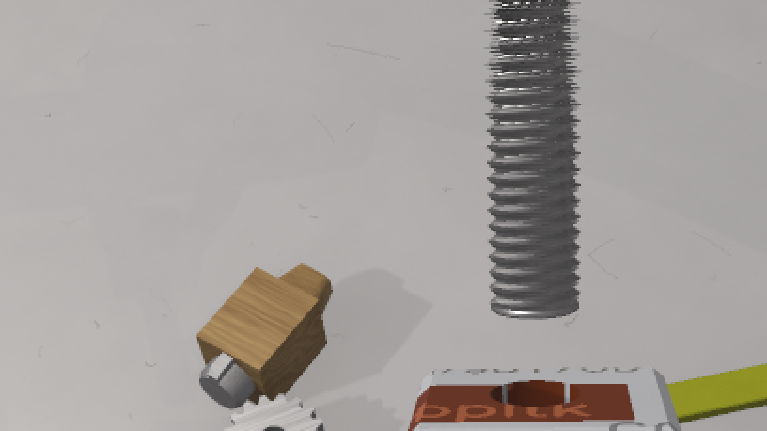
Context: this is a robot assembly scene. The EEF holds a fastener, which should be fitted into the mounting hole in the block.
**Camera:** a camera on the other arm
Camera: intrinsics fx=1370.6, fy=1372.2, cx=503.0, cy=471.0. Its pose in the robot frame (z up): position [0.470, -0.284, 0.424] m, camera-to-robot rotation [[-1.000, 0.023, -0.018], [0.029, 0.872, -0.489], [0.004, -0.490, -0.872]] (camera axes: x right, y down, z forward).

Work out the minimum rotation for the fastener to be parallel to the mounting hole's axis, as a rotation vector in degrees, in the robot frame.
[0, 0, 0]
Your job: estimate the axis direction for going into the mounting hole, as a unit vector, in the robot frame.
[0.00, 0.66, -0.75]
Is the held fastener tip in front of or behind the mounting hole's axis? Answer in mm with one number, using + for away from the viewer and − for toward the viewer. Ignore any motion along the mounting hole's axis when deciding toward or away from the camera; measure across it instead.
0
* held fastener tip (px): (535, 309)
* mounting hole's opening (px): (535, 393)
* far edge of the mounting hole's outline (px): (535, 380)
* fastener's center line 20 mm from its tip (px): (533, 152)
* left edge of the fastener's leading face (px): (490, 310)
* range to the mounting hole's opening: 18.2 cm
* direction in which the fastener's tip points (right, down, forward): [0.02, 0.94, 0.33]
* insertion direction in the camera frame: [0.02, 0.94, 0.33]
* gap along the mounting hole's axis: 11 mm
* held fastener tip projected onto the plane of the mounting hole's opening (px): (535, 393)
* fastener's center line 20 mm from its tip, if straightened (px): (533, 152)
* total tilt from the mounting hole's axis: 0.0°
